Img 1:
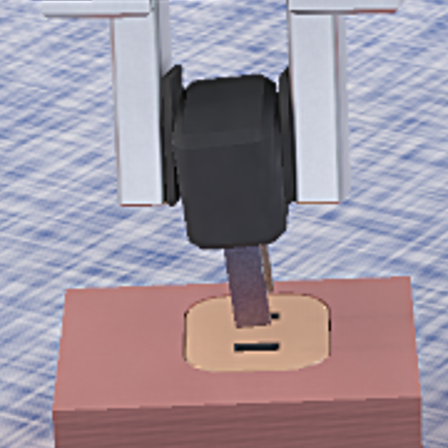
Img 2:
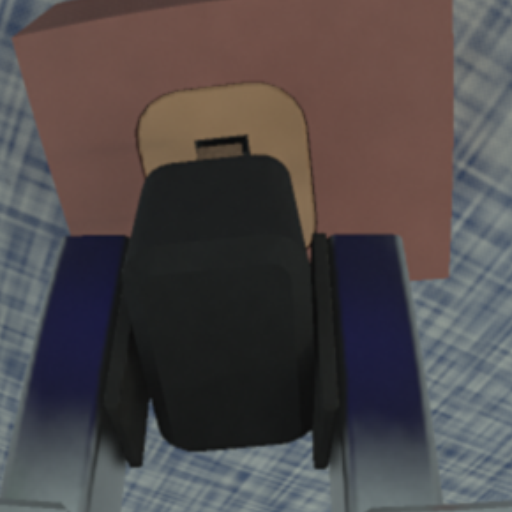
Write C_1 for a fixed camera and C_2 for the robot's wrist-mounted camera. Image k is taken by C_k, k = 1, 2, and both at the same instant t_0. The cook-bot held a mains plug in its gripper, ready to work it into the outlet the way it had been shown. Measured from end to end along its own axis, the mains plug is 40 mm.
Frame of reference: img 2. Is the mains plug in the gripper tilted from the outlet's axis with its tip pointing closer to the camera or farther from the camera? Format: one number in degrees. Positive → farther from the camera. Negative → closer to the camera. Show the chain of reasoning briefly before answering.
Tip at [224, 189]
30 mm back along its center line: [226, 307]
If it were straight, that would be at [202, 319]
The difference has a component of 14.4 px closer to the camera
At about 6.99 px/mm, that's 14.4 / 6.99 = 2.1 mm
Its rear end leans asin(2.1 / 30) = 4° that way, so its tip points farther from the camera
=> 4

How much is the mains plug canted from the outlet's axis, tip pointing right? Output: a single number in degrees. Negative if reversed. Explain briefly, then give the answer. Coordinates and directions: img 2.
Tip at [224, 189]
30 mm back along its center line: [226, 307]
If it were straight, that would be at [202, 319]
The difference has a component of 21.5 px right
At about 9.06 px/mm, that's 21.5 / 9.06 = 2.4 mm
Its rear end leans asin(2.4 / 30) = 5° that way, so its tip points left
=> -5

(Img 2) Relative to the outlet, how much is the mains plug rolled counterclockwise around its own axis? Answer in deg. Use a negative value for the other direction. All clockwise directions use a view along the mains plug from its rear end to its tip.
-3

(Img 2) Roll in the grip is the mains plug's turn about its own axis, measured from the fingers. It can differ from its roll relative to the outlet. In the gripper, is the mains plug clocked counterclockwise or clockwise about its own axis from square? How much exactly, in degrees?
counterclockwise, 4°

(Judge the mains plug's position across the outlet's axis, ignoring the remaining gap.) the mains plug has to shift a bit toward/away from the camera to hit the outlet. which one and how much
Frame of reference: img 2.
away, 1.9 mm

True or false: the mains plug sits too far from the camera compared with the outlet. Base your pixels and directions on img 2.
False
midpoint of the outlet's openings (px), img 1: [257, 331]
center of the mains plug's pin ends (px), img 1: [255, 309]
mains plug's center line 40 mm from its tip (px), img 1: [224, 105]
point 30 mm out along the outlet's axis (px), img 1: [250, 177]
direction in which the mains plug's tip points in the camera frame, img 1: [0.10, 0.89, 0.45]
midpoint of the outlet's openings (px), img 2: [228, 183]
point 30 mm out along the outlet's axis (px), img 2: [209, 303]
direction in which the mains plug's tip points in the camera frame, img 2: [-0.06, -0.58, 0.81]
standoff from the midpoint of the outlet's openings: 5.4 mm
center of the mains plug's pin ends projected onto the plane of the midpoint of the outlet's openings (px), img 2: [227, 172]
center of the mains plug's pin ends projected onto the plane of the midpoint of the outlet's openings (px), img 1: [256, 336]
